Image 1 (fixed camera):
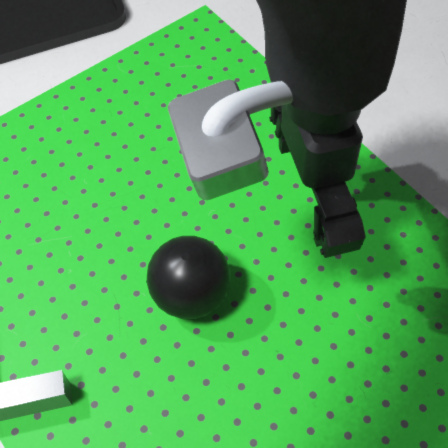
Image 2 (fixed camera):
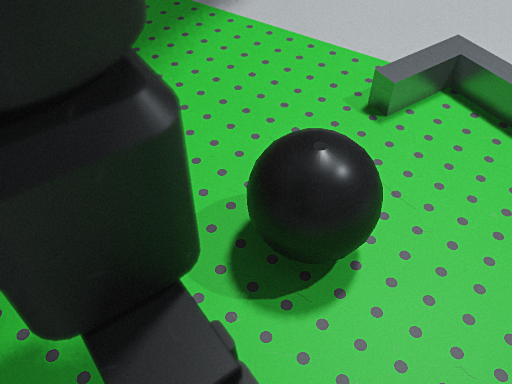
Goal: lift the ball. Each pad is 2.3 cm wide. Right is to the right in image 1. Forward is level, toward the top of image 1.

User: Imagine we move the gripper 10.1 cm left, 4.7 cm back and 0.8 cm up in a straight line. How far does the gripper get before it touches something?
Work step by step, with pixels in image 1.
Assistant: Path of the gripper's tip: (311, 191) to (178, 240)
Height above the table: 7.1 cm to 7.9 cm
Nothing is in the way.
Answer: All the way
